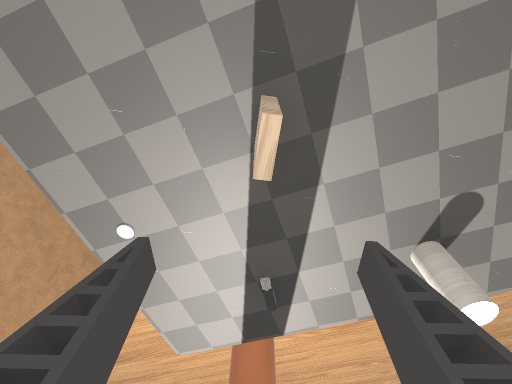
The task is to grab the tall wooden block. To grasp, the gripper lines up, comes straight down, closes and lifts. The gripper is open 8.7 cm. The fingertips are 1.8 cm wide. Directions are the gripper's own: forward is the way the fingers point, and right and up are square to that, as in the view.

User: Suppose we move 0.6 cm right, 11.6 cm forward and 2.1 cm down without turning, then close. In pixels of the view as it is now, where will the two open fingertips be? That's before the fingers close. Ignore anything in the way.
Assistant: (214, 179) and (317, 181)

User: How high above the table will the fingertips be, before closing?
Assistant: 5.5 cm

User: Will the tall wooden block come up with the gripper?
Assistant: No.

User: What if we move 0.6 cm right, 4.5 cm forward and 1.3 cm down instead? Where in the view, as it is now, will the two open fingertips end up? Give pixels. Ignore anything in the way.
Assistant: (194, 218) and (342, 221)

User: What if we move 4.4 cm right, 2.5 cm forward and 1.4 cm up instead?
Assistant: (259, 197) and (442, 201)

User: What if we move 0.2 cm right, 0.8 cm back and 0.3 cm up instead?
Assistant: (149, 262) and (373, 266)

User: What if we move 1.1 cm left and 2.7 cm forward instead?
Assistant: (150, 217) and (321, 220)
